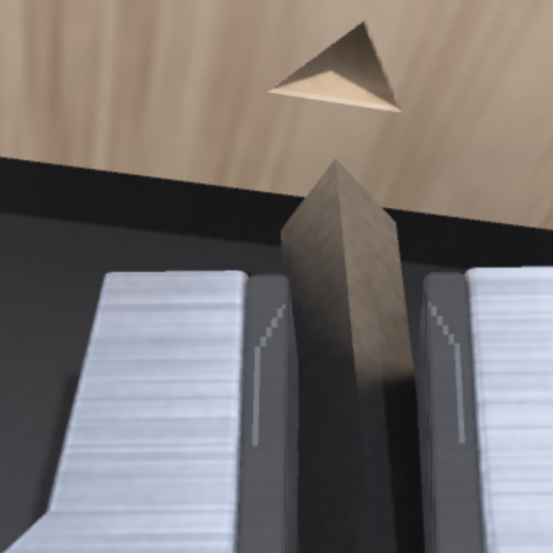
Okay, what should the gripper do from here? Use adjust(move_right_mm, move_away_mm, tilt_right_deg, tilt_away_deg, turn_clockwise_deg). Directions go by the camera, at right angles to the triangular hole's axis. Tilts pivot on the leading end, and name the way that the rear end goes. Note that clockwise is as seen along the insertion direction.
adjust(0.6, -3.4, -4, 6, 14)

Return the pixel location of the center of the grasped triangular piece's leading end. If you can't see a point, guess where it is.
(337, 202)

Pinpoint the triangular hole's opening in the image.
(344, 76)

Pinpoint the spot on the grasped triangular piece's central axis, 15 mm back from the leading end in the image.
(353, 380)

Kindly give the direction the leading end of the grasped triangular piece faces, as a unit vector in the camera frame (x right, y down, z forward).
[-0.08, -0.85, 0.51]

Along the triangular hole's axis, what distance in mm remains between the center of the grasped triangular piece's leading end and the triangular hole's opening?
8.4 mm

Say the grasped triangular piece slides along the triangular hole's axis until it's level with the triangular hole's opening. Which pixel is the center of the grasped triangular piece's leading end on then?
(336, 107)
